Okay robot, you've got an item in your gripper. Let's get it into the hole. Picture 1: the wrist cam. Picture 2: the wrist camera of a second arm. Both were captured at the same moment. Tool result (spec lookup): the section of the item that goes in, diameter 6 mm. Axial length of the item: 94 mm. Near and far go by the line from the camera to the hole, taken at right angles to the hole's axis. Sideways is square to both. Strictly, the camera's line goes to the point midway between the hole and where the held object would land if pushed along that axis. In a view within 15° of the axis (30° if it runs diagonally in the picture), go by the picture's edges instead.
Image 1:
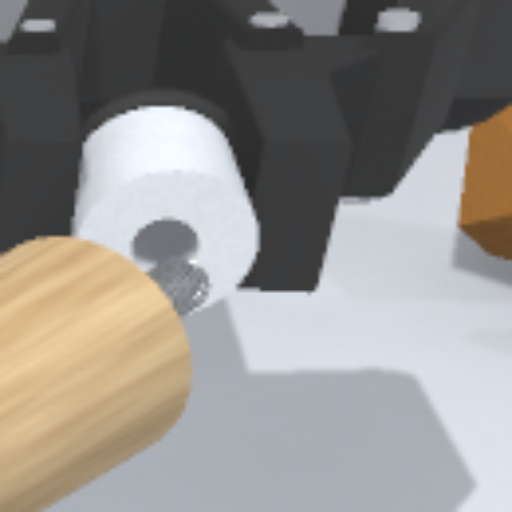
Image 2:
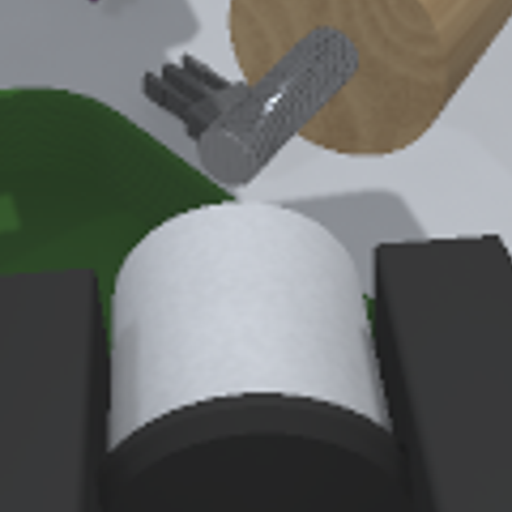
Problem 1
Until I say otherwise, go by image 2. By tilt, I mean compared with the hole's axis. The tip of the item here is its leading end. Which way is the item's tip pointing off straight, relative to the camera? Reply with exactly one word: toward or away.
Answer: away

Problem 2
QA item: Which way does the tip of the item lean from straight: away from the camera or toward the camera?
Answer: The tip leans 1.7° away from the camera.

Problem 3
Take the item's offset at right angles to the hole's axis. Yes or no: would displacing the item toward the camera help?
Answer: No

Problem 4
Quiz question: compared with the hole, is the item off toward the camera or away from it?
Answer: Toward it

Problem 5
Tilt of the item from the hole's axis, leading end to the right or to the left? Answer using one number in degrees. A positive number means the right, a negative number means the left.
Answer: -34.9
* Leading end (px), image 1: (183, 282)
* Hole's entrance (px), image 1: (164, 246)
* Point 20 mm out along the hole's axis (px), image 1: (182, 330)
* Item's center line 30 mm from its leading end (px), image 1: (10, 387)
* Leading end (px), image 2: (223, 159)
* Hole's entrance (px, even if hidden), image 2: (236, 302)
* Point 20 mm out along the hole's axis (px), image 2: (224, 161)
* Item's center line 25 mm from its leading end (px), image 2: (358, 27)
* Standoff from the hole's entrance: 15.3 mm
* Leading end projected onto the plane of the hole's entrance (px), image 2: (233, 269)
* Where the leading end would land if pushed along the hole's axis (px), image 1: (169, 220)
